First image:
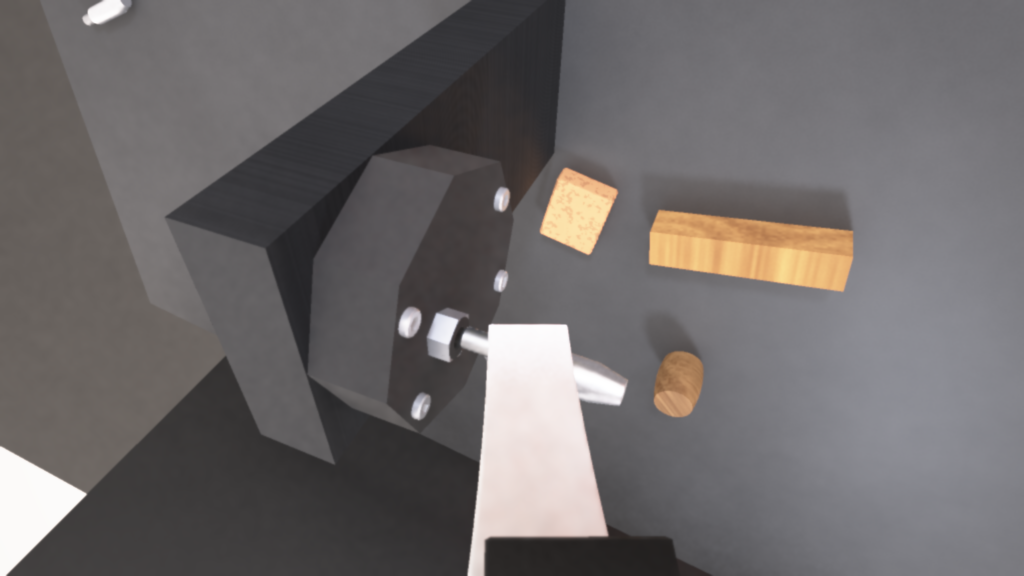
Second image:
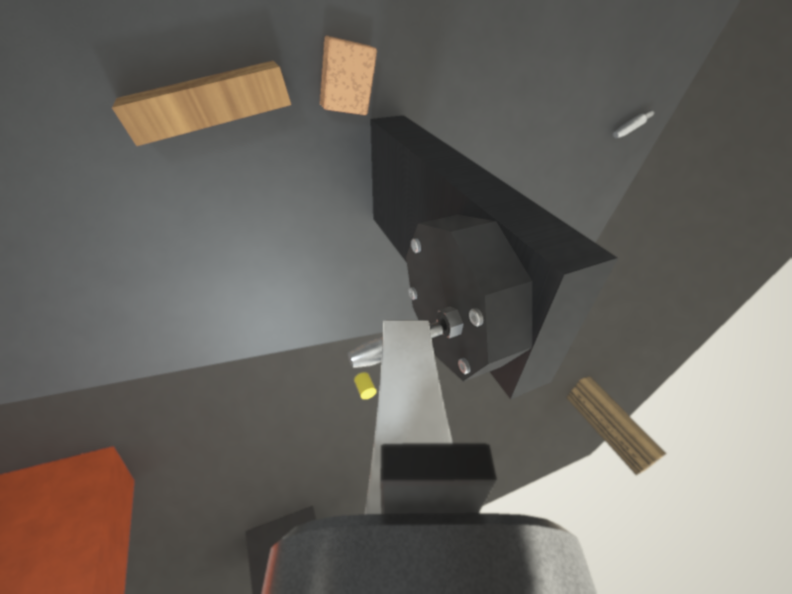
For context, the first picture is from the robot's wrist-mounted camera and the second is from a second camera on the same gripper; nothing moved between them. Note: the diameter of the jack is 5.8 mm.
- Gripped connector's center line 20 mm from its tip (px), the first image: (539, 363)
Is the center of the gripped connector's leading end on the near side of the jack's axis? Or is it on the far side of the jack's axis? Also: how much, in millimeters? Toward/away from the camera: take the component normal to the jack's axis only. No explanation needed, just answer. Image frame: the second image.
1.0 mm to the far side
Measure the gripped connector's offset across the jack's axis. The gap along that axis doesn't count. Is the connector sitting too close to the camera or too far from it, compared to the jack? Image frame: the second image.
Too far
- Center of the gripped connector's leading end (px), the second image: (440, 327)
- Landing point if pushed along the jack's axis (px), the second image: (443, 326)
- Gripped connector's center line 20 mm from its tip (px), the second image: (398, 342)
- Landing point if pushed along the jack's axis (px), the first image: (458, 334)
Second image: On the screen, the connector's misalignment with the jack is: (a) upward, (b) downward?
(b) downward
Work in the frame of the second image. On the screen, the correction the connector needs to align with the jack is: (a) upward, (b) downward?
(a) upward
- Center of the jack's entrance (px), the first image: (459, 337)
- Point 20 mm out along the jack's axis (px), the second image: (400, 338)
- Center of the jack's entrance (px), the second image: (443, 323)
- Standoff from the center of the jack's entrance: 1.3 mm
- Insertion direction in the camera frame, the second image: [0.91, -0.26, 0.31]
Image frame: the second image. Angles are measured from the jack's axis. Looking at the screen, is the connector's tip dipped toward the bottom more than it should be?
No
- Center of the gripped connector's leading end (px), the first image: (463, 336)
